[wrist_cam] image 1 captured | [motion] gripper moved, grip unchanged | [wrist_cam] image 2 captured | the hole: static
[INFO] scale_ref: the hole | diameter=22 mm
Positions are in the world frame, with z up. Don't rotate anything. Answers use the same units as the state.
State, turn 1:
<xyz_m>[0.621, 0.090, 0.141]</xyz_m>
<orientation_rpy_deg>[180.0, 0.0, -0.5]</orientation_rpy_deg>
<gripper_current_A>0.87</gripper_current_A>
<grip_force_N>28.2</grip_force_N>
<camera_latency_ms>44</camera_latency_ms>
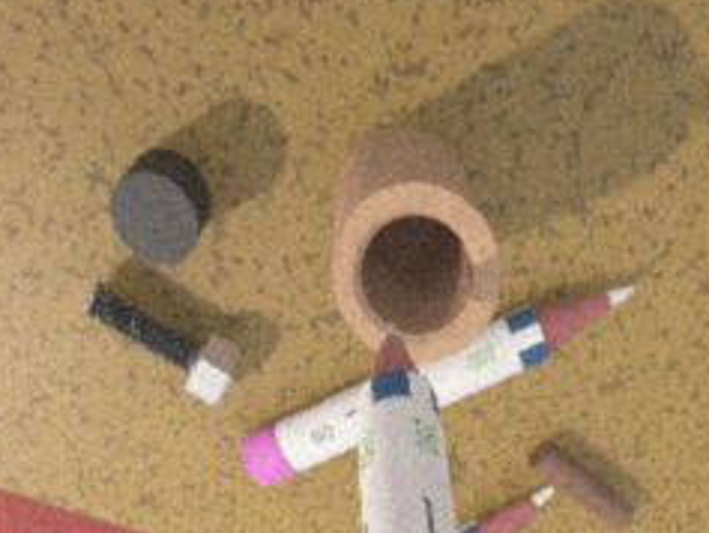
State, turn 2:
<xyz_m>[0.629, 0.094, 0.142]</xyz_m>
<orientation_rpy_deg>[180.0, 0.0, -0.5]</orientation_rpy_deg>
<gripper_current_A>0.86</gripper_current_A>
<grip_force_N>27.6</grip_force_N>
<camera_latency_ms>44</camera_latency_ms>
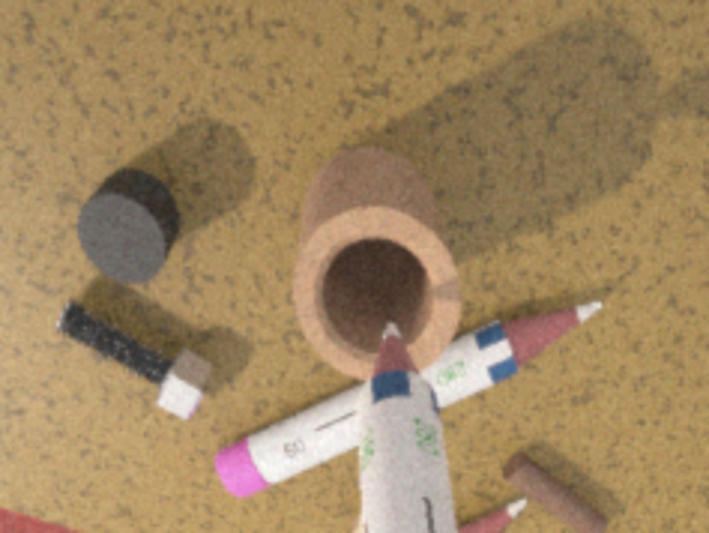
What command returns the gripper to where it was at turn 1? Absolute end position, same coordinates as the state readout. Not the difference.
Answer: [0.621, 0.090, 0.141]
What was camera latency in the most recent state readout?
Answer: 44 ms
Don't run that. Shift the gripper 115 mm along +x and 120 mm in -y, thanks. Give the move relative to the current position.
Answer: [0.115, -0.120, 0.000]
